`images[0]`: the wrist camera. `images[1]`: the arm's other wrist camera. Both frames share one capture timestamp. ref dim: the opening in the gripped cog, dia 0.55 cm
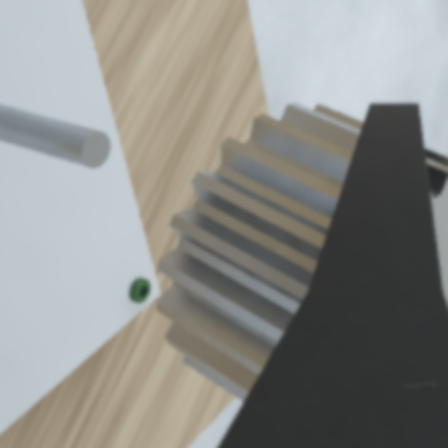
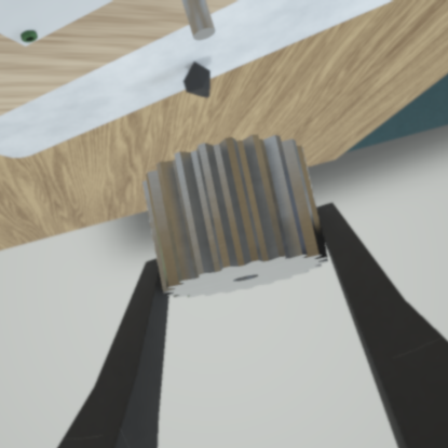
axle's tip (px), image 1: (96, 149)
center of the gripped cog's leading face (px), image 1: (272, 240)
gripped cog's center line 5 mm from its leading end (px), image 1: (302, 255)
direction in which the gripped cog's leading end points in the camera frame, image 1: [-0.78, -0.31, 0.55]
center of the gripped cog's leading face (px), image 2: (223, 170)
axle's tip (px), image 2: (204, 34)
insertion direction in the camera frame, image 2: [-0.29, -0.96, 0.03]
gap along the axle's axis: 30 mm
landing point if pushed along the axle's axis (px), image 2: (182, 40)
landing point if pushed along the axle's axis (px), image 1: (95, 185)
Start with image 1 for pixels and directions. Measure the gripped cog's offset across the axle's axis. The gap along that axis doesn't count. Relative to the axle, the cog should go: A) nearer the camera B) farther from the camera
A
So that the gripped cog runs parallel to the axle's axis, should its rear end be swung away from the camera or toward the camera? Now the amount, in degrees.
away, 4.4°
